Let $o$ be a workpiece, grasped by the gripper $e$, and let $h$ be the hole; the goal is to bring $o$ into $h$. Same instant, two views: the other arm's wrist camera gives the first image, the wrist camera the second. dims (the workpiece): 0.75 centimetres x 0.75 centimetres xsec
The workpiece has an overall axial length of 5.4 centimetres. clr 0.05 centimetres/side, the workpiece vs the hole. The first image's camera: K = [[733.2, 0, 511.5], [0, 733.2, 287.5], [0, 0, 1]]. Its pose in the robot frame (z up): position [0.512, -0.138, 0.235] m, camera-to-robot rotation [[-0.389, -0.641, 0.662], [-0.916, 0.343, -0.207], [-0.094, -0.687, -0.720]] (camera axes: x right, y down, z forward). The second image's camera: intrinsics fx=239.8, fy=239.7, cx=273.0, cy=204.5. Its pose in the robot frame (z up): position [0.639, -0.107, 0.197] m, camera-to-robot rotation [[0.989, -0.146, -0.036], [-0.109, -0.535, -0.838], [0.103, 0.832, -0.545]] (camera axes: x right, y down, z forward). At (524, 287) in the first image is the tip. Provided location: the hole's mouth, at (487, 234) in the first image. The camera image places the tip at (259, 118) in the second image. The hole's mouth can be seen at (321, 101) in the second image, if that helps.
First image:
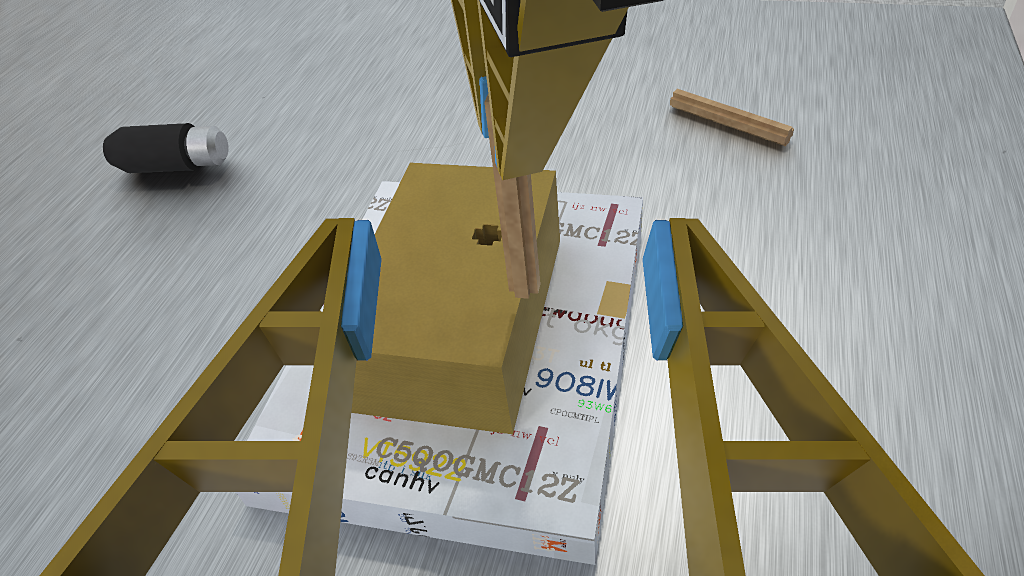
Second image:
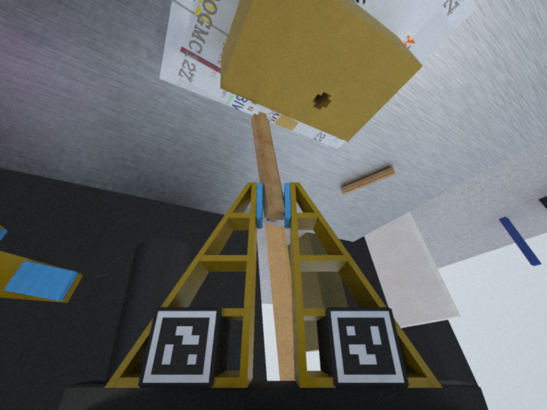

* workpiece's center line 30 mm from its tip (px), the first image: (514, 192)
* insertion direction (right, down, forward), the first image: [0.09, 0.69, 0.72]
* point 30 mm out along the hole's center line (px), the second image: (336, 143)
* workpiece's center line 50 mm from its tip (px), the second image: (274, 207)
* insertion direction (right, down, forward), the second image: [-0.10, -0.83, 0.54]
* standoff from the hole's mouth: 7.5 mm
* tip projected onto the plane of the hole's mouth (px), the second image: (258, 109)
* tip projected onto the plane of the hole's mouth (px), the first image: (527, 307)
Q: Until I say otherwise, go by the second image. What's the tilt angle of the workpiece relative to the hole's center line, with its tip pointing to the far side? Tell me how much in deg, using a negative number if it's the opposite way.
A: -1
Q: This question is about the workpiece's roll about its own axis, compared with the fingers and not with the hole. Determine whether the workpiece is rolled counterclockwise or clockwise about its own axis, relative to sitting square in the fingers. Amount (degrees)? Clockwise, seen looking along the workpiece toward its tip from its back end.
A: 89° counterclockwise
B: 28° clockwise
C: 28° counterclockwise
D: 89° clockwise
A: B
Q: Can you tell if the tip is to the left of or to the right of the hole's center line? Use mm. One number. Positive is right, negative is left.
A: -30.8
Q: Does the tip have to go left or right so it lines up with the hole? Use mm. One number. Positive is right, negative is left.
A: 30.8
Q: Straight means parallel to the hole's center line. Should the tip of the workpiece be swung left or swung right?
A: It should be swung right.
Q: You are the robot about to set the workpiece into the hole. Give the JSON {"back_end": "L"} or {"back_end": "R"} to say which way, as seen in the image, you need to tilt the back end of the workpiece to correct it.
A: {"back_end": "L"}
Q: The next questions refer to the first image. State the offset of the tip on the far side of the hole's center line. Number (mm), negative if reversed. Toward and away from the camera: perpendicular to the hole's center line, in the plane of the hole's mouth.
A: -30.3
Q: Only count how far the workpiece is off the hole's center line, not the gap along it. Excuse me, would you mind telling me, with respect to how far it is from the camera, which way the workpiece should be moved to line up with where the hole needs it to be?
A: Farther from the camera
